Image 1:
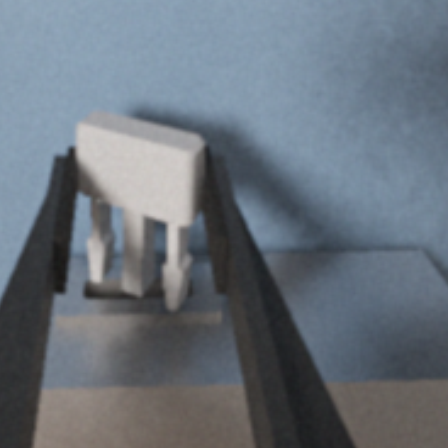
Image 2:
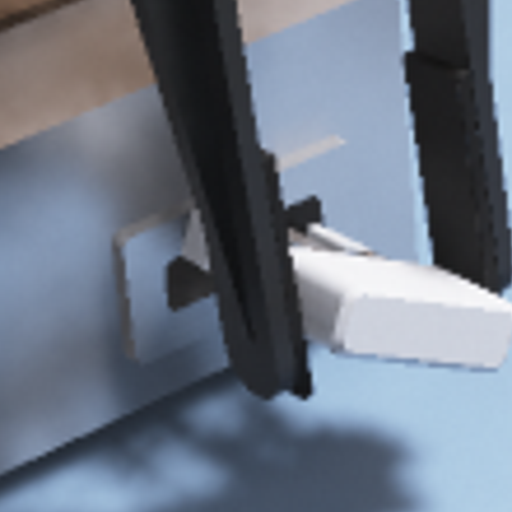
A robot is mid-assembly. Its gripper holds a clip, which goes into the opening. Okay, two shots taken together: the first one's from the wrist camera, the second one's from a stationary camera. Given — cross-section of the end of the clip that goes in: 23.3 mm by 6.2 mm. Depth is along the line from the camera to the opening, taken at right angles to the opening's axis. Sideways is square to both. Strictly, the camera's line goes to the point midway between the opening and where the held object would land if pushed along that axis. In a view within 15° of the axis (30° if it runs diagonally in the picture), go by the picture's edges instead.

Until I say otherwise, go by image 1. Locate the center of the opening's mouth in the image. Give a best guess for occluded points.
(138,288)

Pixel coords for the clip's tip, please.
(138,286)

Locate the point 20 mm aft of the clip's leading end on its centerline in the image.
(138,207)

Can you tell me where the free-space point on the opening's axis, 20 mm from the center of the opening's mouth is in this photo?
(135,205)

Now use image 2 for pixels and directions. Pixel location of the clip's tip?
(252,241)

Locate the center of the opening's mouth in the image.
(245,252)

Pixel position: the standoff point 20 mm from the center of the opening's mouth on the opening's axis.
(339,312)

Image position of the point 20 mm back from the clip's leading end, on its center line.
(342,286)

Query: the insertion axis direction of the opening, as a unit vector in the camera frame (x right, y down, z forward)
[-0.65, -0.33, 0.68]

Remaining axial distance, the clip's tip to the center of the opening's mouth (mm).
2.1 mm

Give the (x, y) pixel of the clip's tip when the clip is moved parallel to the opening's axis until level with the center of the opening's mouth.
(242,235)

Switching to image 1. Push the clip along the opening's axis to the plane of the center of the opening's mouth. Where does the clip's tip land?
(138,295)

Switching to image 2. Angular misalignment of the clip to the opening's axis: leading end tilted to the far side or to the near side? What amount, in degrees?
6° to the far side

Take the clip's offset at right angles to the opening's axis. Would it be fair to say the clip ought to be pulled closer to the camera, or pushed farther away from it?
pushed

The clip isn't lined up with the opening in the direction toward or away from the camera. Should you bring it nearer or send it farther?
Farther

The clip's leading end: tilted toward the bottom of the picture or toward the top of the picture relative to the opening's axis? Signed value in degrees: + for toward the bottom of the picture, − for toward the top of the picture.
3

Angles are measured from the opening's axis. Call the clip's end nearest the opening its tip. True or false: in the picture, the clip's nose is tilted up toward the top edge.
False

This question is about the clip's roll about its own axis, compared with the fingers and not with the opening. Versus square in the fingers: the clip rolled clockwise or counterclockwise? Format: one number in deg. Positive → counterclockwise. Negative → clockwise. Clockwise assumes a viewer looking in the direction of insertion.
-28

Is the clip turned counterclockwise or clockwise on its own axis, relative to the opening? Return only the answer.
Clockwise

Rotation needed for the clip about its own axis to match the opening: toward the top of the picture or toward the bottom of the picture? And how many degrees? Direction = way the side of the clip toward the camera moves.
28° down

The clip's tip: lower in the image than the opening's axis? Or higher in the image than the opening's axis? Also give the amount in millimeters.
1.7 mm higher

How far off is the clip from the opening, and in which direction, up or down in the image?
1.7 mm up

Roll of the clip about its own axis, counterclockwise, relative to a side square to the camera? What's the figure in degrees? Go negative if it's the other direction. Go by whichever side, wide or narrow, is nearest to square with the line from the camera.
15

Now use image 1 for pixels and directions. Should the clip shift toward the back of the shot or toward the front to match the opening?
Toward the back

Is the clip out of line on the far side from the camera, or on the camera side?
On the camera side, 2.7 mm.
